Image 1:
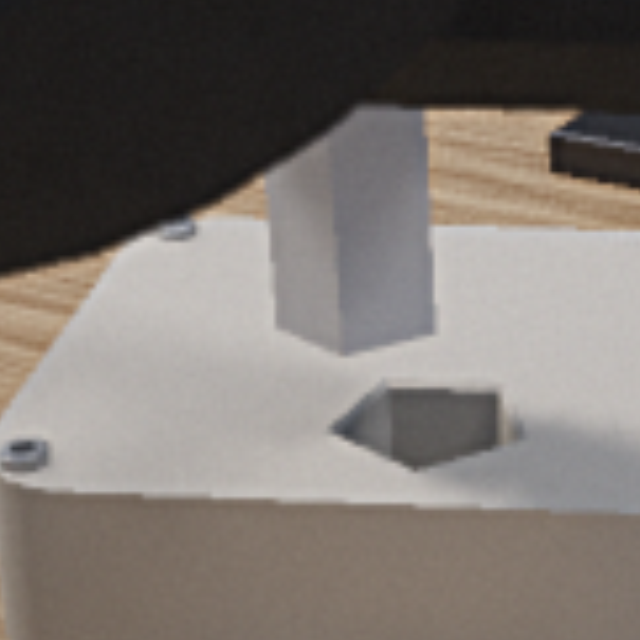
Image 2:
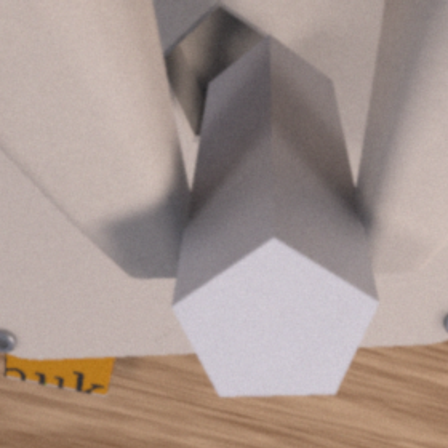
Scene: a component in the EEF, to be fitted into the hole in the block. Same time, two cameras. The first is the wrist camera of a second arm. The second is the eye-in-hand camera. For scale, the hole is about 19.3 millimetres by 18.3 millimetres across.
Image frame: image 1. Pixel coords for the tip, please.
(361, 320)

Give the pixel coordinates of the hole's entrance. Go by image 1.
(432, 419)

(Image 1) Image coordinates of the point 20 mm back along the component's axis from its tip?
(350, 138)

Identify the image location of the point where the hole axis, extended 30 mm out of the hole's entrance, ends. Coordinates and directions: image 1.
(424, 153)

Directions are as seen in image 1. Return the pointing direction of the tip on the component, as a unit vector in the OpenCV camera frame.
[0.01, 0.93, 0.36]

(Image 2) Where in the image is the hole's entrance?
(226, 81)

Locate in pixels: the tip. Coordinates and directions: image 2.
(271, 102)

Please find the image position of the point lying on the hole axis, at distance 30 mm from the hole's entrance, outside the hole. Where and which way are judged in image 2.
(212, 168)

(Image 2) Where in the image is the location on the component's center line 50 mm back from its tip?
(275, 320)

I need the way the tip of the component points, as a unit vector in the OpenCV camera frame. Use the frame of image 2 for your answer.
[-0.01, -0.66, 0.75]

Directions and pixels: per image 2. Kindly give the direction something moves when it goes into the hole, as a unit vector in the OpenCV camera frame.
[0.01, -0.66, 0.75]

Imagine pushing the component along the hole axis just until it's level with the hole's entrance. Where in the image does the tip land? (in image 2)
(271, 73)

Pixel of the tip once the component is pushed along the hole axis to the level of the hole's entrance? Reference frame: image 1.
(366, 420)

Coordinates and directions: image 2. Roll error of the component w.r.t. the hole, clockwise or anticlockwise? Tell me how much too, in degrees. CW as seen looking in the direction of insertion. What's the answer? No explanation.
clockwise, 2.1°

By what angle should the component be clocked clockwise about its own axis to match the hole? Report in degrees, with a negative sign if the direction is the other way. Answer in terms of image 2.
-2.1

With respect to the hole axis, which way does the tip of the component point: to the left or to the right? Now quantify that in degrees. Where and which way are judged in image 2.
left, 1.1°

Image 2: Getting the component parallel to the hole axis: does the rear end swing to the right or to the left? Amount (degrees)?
left, 1.1°

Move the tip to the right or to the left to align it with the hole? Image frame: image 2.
left

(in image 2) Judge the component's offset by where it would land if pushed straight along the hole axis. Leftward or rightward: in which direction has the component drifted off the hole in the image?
Rightward

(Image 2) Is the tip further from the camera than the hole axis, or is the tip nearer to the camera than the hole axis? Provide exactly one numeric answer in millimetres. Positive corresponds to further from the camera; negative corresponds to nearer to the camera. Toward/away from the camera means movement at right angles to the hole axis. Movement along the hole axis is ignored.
-2.0

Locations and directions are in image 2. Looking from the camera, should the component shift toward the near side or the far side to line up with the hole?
Far side
